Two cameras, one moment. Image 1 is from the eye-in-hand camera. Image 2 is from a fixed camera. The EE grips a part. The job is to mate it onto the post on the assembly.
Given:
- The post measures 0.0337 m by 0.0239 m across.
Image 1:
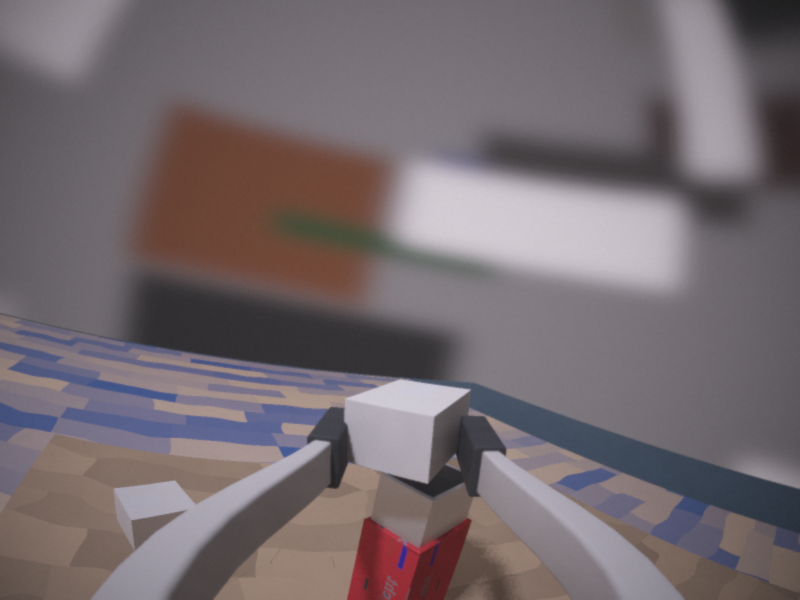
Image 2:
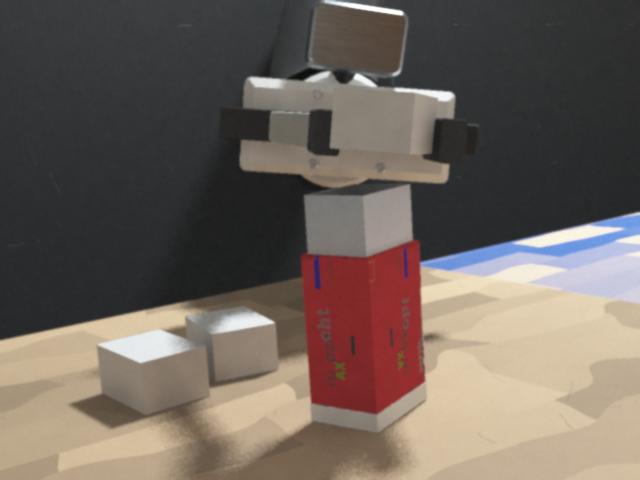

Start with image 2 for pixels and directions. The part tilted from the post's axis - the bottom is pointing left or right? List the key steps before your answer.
Bottom at (383, 151)
20 mm back along its center line: (388, 96)
If it were straight, that would be at (381, 96)
The difference has a component of 7.2 px right
At about 2.75 px/mm, that's 7.2 / 2.75 = 2.6 mm
Its top leans asin(2.6 / 20) = 7° that way, so its bottom points left
Answer: Left
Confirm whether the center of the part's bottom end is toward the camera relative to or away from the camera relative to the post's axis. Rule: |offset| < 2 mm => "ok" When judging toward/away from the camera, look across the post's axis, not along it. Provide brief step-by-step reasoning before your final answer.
Image 2: bottom at (383, 151), post at (358, 189)
Image 1: bottom at (409, 452), post at (432, 476)
Let g be the gap along the axis, d the offset away from image 2's camera, and s the offset to the right in image 2
s ≈ 10.0 mm
In image 2 it looks 13.6 mm out along the axis: 0.99 g + 0.11 d = 13.6
In image 1 it looks 6.3 mm out along the axis: 0.91 g - 0.41 d - 0.01 s = 6.3
Solving: g = 12.4 mm, d = 11.9 mm
Answer: Away
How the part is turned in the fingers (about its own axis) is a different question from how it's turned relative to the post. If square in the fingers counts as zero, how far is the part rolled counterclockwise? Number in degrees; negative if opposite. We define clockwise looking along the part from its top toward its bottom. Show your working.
Across its bottom, its midline runs from (346, 148) to (422, 154)
Square in the fingers, that would run from (344, 148) to (422, 153)
So it's rolled about 24° clockwise
Answer: -24
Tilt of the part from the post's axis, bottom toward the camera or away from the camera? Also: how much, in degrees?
Toward, 2°
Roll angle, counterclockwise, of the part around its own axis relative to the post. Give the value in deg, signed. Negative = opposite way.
+14
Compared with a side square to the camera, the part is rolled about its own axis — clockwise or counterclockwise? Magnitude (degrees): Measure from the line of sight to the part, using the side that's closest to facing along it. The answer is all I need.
Clockwise, 15°
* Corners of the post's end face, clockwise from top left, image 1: (380, 473), (432, 456), (479, 476), (432, 501)
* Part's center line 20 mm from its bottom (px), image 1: (413, 398)
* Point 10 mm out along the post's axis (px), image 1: (438, 453)
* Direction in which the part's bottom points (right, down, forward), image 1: [-0.06, 1.00, -0.01]
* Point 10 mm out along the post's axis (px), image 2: (356, 161)
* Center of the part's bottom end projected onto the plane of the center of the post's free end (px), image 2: (385, 184)
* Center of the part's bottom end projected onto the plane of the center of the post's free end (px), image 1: (402, 482)
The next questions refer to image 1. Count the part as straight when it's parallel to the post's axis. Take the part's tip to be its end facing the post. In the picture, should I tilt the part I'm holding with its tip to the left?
Yes
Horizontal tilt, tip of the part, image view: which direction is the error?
Right
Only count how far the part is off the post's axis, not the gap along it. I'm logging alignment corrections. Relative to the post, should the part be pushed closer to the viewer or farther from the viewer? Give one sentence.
It should be pushed farther from the viewer.
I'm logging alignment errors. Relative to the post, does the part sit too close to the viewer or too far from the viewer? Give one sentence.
It sits too close to the viewer.
